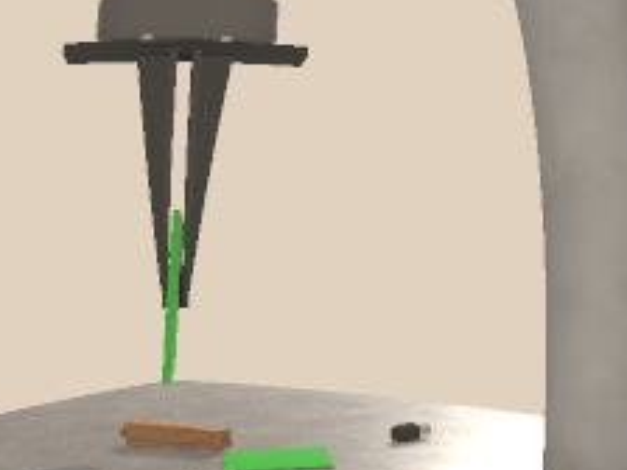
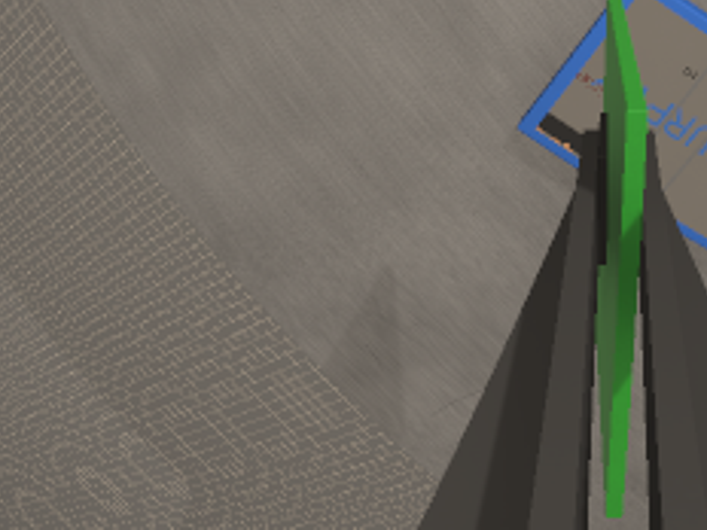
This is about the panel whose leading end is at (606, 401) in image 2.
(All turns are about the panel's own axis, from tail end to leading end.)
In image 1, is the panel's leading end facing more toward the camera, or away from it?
Toward
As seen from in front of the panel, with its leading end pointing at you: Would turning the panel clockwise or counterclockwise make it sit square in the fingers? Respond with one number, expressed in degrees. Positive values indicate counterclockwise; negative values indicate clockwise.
2.9
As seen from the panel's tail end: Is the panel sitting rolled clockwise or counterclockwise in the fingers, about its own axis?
Counterclockwise
